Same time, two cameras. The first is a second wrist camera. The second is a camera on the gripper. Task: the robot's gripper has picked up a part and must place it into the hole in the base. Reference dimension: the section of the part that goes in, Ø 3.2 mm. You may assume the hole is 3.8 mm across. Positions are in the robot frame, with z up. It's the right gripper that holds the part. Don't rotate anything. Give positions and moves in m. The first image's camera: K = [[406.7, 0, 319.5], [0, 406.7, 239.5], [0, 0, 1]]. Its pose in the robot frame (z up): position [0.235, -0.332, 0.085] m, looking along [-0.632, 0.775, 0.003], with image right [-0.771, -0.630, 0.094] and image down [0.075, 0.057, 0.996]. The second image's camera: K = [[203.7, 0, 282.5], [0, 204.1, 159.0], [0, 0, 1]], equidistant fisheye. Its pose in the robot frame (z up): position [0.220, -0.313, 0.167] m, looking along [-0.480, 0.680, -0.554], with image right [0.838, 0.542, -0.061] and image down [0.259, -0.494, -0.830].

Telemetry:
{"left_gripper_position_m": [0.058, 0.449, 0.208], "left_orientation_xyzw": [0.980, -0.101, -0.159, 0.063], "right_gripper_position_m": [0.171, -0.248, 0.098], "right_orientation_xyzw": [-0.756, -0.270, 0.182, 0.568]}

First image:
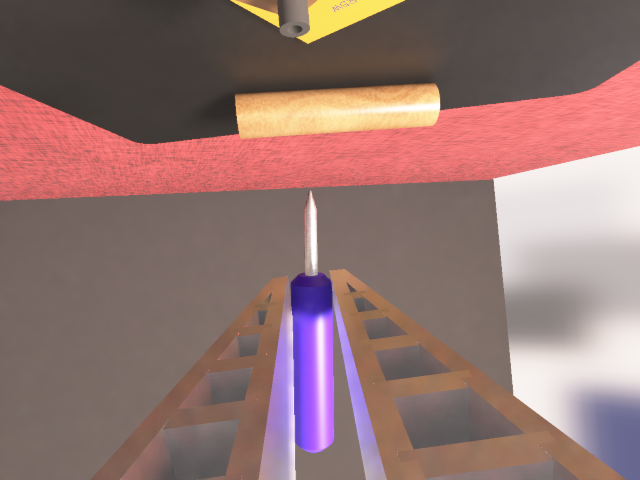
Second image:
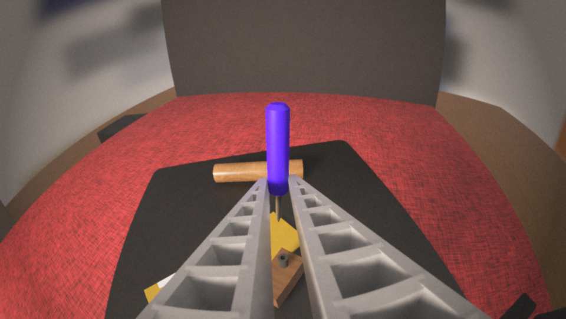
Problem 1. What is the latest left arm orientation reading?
[0.980, -0.101, -0.159, 0.063]
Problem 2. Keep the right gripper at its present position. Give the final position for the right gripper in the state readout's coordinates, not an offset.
[0.171, -0.248, 0.098]
